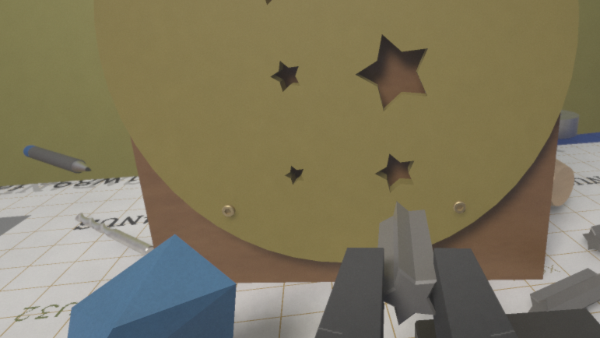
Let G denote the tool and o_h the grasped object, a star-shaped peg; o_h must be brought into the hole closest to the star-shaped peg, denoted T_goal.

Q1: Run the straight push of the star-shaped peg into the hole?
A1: No. Shift the star-shaped peg 0.9 mm left and 2.2 mm away from the camera. Then slide it straight in.
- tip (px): (404, 222)
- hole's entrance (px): (396, 173)
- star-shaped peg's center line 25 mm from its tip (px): (408, 282)
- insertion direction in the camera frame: [0.02, -0.30, 0.95]
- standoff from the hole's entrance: 40.6 mm
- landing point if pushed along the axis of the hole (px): (398, 166)
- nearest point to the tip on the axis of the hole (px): (401, 231)
